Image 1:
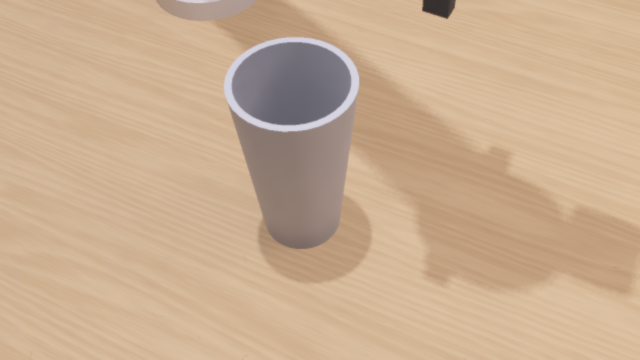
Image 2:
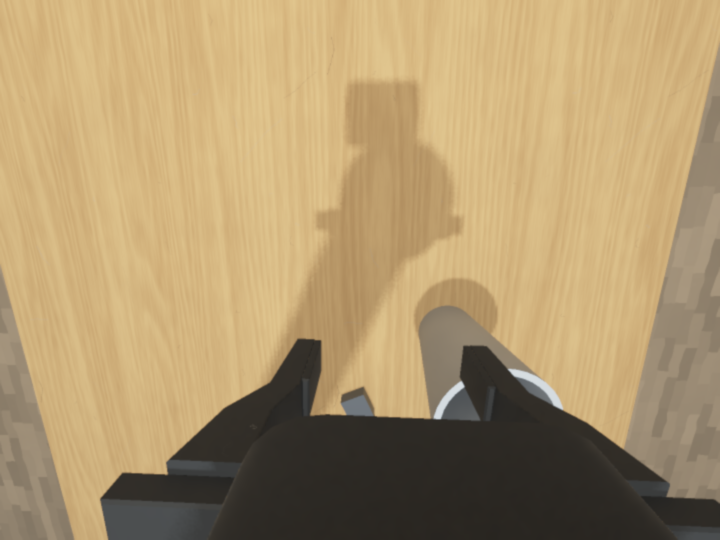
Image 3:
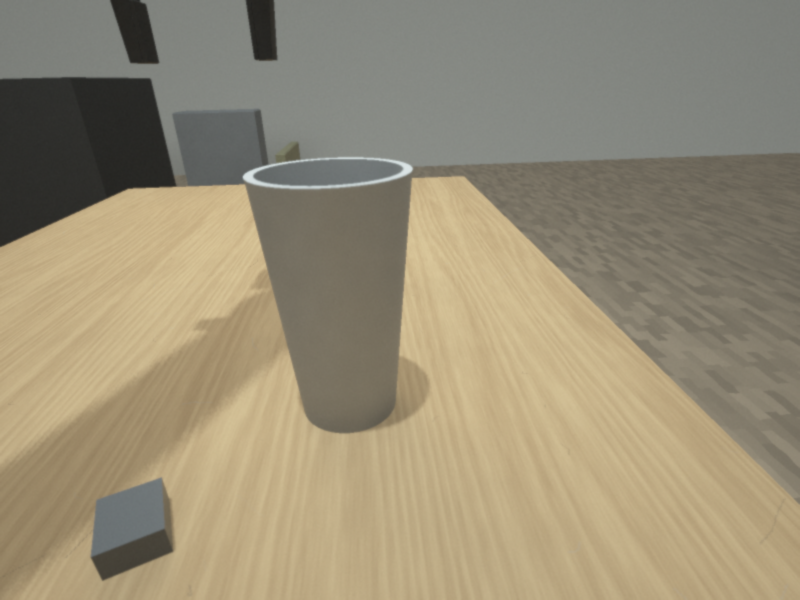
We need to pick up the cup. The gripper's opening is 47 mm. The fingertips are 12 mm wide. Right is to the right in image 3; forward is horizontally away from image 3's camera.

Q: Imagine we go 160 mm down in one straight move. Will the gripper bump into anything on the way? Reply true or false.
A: true
